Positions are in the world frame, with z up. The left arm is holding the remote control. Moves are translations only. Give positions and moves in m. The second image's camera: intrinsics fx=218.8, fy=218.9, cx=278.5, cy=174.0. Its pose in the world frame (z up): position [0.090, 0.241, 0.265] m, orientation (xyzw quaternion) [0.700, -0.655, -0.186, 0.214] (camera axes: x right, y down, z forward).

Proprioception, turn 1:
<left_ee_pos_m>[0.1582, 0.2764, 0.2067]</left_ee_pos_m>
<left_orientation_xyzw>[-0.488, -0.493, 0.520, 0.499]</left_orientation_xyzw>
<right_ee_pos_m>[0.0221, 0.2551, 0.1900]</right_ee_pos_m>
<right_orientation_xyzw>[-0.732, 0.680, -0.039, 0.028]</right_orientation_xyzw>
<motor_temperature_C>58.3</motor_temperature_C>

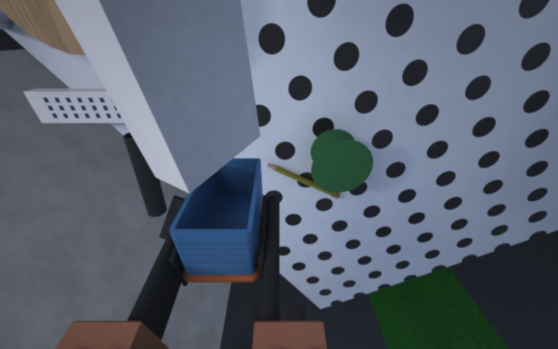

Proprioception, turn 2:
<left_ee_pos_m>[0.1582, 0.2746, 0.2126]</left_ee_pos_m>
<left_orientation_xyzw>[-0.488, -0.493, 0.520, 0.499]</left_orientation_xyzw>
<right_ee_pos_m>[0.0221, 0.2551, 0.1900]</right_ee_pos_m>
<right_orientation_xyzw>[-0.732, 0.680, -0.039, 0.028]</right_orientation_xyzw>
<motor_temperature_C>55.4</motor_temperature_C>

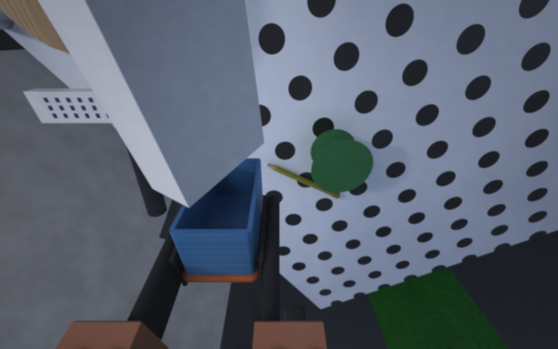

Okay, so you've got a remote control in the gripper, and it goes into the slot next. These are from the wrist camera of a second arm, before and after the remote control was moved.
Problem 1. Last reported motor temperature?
55.4 C
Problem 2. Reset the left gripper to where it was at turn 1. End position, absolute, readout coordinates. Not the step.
[0.1582, 0.2764, 0.2067]
